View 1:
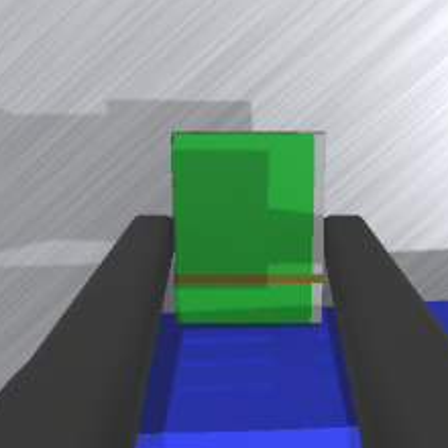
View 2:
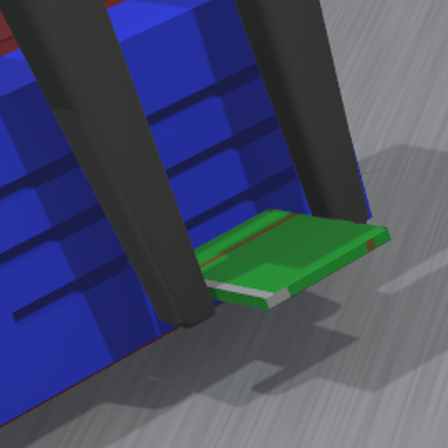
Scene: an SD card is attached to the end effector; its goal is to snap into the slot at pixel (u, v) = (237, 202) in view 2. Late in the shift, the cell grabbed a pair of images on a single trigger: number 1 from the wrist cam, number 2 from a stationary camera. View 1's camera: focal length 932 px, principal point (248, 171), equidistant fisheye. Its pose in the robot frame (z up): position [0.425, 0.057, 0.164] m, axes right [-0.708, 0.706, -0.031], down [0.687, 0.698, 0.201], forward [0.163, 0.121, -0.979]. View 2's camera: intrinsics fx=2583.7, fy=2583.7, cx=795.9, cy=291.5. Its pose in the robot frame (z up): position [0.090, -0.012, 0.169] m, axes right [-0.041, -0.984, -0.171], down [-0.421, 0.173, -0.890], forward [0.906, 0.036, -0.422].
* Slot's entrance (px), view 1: (198, 341)
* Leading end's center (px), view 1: (248, 321)
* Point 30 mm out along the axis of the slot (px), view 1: (185, 160)
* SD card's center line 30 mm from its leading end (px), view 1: (248, 145)
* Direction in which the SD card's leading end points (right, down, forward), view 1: [0.00, 0.96, 0.27]
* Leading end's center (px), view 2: (211, 246)
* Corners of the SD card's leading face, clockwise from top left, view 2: (147, 274), (268, 208), (272, 220), (152, 286)
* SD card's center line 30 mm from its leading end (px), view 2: (321, 266)
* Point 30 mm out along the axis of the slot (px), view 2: (359, 228)
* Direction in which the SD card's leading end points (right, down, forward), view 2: [-0.71, -0.11, 0.69]
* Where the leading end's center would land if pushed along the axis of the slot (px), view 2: (204, 245)
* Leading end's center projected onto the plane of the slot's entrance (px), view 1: (248, 330)

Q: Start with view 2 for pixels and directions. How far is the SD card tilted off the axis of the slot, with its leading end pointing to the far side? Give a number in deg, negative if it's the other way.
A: 5

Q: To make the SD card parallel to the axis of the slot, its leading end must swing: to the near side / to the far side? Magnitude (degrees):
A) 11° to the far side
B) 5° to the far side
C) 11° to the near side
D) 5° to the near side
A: D

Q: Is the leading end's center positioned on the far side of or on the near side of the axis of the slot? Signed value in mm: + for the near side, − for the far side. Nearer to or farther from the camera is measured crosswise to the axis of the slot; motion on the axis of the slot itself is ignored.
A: 5

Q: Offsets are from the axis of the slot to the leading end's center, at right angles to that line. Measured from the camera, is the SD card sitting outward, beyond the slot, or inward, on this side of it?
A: Inward

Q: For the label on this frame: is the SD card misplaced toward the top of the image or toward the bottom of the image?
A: Bottom

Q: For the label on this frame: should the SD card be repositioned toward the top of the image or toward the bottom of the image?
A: Top
